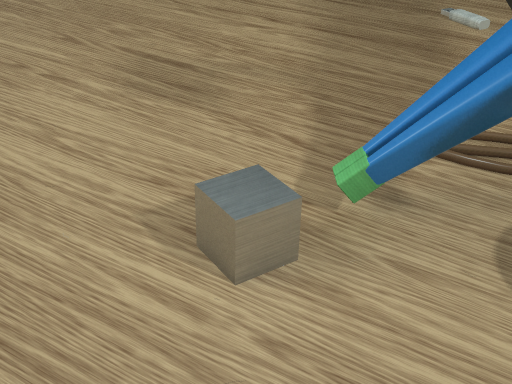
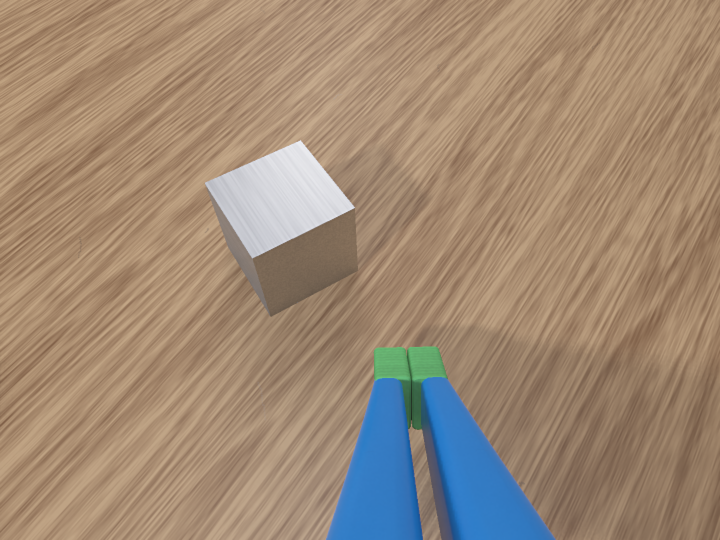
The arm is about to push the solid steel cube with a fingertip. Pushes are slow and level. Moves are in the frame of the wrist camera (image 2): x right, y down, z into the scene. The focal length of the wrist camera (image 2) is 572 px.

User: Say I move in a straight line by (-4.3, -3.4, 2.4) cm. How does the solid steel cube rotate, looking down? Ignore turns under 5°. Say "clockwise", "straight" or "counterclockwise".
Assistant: clockwise
